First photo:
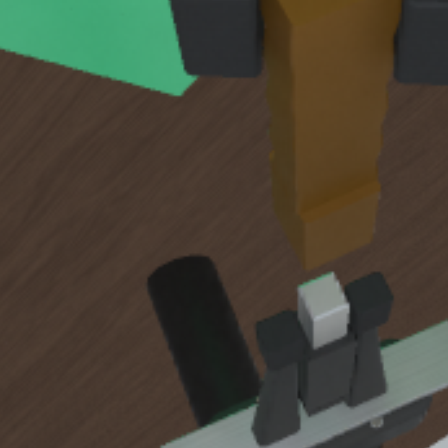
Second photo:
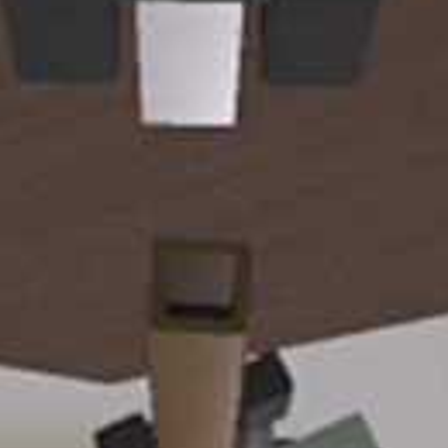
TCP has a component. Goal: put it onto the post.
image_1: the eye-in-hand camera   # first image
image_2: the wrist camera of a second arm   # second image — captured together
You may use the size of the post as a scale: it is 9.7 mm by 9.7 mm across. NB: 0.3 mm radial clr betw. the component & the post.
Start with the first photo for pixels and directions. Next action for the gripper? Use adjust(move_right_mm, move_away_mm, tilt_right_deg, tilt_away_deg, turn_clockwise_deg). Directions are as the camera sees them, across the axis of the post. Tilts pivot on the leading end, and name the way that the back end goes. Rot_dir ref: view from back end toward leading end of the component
adjust(0.7, 3.0, 0, 0, 2)

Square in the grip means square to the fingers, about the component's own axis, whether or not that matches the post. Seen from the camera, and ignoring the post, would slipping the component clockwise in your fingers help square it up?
Yes

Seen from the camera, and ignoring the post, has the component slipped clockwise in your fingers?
No
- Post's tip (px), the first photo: [323, 295]
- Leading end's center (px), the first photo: [322, 224]
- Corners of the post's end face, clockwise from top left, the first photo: [300, 287], [331, 274], [346, 303], [314, 317]
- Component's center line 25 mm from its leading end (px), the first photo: [324, 170]
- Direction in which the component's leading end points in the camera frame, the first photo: [-0.03, 0.30, 0.95]
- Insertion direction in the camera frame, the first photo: [-0.03, 0.30, 0.95]
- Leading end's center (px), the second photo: [199, 285]
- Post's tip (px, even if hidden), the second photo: [188, 87]
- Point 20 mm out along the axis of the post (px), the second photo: [187, 167]
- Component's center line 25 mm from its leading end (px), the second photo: [197, 341]
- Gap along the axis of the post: 54 mm
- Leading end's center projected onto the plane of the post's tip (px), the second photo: [206, 107]
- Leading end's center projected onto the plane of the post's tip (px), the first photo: [320, 307]

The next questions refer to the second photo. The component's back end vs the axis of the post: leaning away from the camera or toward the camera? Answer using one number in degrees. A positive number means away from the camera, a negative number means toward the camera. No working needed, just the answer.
0
